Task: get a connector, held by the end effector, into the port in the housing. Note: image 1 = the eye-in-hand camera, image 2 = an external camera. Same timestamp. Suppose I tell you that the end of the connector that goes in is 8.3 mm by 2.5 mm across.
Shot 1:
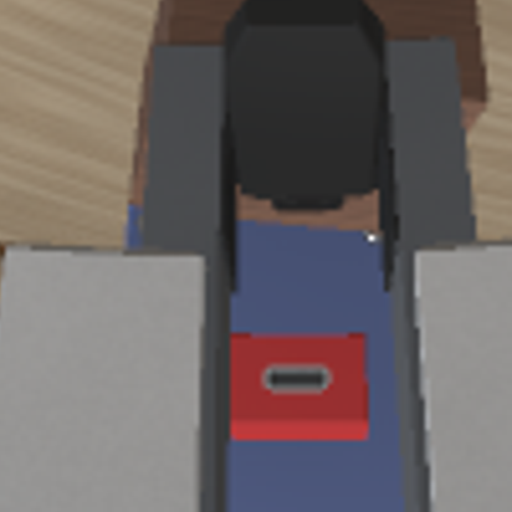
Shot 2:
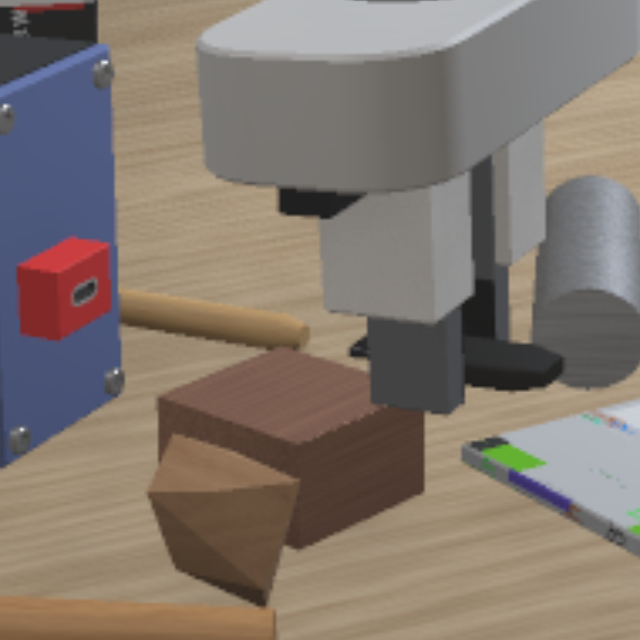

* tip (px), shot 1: (308, 202)
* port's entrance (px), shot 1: (296, 378)
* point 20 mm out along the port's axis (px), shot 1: (294, 340)
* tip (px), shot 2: (356, 346)
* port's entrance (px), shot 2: (84, 292)
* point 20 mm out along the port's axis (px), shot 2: (162, 305)
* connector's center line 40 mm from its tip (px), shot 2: (547, 371)
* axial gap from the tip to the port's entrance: 67 mm
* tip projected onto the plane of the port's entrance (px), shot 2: (79, 297)
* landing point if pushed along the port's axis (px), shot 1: (310, 375)
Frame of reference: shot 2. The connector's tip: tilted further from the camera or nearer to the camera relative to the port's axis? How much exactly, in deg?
further, 1°
